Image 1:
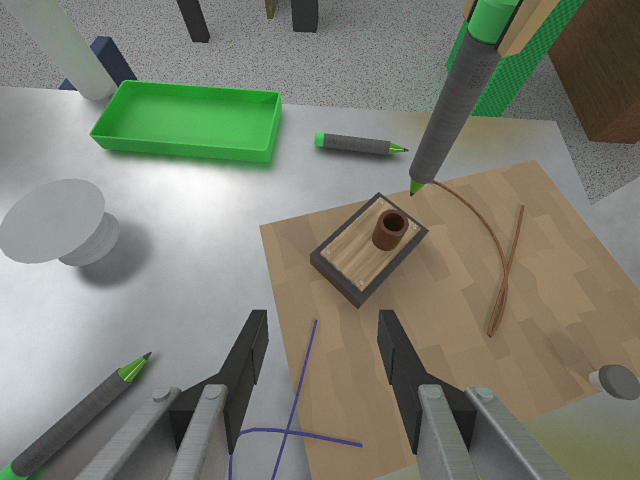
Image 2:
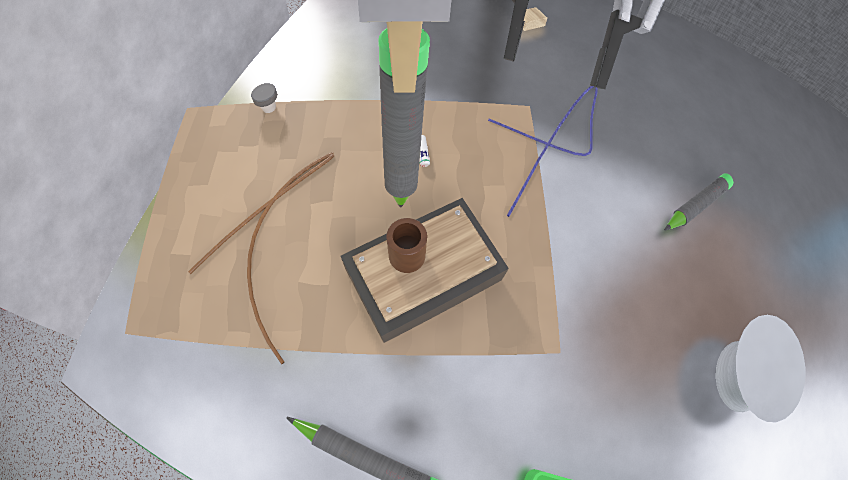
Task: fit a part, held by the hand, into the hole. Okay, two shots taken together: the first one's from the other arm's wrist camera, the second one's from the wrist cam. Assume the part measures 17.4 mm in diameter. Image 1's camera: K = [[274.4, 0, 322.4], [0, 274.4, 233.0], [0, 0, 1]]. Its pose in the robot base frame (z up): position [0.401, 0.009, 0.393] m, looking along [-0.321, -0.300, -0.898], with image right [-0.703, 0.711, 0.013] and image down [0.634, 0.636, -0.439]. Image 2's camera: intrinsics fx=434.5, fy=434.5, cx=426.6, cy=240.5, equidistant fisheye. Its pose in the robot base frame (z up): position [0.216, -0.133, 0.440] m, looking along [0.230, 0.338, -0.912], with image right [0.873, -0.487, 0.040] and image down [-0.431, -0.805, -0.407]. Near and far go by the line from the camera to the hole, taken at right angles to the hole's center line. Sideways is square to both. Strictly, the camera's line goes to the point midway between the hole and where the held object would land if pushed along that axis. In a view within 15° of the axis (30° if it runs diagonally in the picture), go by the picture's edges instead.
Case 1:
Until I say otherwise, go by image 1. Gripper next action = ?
Move the part 2 mm left and 2 mm toward the camera. Then push it straight in.
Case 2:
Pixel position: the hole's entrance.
(393, 222)
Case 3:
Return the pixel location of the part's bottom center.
(411, 195)
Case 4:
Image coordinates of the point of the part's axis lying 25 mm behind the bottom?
(421, 174)
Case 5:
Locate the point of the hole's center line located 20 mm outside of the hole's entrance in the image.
(399, 210)
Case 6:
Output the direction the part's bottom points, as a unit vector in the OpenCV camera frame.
[0.01, 0.45, 0.89]
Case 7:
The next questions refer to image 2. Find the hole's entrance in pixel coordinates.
(406, 235)
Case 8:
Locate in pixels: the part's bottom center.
(400, 206)
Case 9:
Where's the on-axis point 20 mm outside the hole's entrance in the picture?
(406, 222)
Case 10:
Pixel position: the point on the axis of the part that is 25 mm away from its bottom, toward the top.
(401, 184)
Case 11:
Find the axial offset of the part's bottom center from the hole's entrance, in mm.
41 mm
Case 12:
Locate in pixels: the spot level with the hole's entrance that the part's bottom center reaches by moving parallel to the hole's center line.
(401, 235)
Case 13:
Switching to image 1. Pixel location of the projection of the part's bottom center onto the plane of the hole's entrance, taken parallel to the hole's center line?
(397, 221)
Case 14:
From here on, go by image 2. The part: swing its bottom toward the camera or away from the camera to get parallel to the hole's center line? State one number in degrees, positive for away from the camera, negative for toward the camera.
-1
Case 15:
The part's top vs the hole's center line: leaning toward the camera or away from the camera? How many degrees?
Toward, 1°
